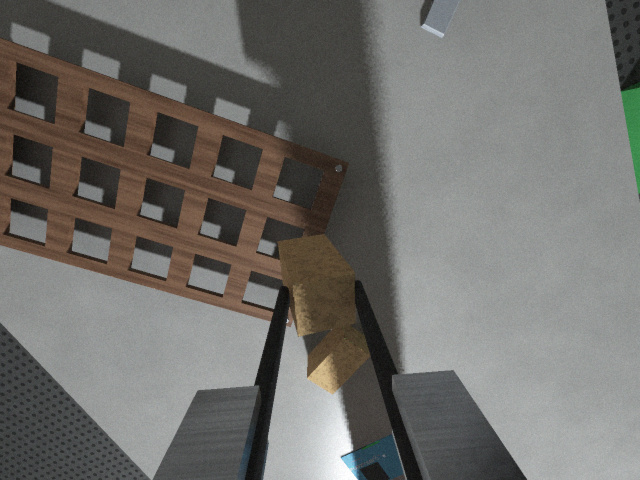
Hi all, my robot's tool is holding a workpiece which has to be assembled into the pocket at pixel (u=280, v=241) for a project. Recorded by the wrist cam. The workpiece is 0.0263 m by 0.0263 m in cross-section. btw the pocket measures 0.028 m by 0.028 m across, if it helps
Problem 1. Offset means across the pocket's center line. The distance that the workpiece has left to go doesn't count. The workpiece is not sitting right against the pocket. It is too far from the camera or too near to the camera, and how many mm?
Too near to the camera, by 6 mm.
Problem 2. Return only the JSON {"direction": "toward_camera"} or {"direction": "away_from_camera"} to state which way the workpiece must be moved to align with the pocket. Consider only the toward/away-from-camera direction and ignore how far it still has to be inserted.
{"direction": "away_from_camera"}
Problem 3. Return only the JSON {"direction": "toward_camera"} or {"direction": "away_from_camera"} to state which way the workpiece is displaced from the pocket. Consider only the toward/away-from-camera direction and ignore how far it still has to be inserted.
{"direction": "toward_camera"}
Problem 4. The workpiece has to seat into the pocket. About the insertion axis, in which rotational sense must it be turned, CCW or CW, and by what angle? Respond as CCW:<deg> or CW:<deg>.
CW:23
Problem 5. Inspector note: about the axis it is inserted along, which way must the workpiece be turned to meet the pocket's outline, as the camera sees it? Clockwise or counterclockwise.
clockwise
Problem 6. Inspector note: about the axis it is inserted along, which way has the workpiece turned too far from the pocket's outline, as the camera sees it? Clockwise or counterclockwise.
counterclockwise
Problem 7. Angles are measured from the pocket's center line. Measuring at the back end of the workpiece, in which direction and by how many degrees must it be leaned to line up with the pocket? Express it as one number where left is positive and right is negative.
+15°
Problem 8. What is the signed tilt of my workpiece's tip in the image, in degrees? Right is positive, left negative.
-15°
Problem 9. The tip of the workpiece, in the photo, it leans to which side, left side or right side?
left
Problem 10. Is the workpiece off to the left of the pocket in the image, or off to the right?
It's off to the right.
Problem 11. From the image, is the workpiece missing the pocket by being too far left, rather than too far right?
No
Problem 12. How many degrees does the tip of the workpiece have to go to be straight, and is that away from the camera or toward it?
2°, away from the camera
